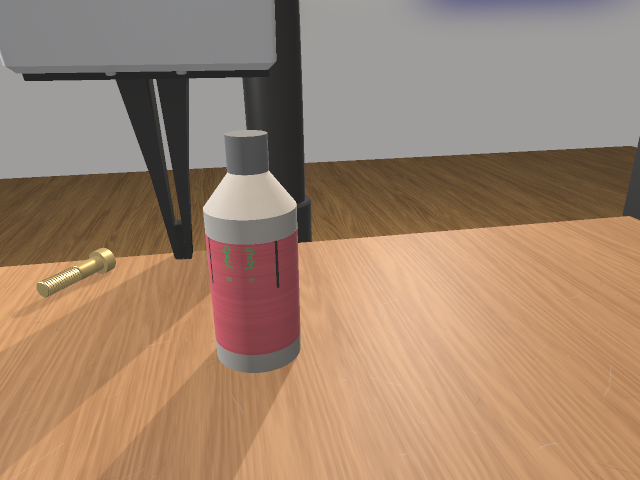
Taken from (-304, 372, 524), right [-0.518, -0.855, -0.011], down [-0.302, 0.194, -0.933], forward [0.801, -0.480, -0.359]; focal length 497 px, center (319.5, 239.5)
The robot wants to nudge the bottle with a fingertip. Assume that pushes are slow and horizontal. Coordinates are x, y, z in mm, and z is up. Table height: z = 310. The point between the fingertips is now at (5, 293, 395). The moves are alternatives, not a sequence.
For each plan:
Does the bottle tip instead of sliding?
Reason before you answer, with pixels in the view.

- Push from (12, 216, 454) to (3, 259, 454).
Center of mass: (254, 268)
Path: (279, 154) to (225, 163)
The push is 144 mm up, and the edge of the base is 32 mm past the center of mass.
Tipping takes table friction over about 0.2, and most tables have more.
Answer: Yes.

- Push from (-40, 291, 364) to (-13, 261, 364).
Center of mass: (254, 268)
Path: (212, 325) to (242, 296)
The push is 54 mm up, and the edge of the base is 32 mm past the center of mass.
Tipping takes table friction over about 0.6, and most tables have less.
Answer: No.
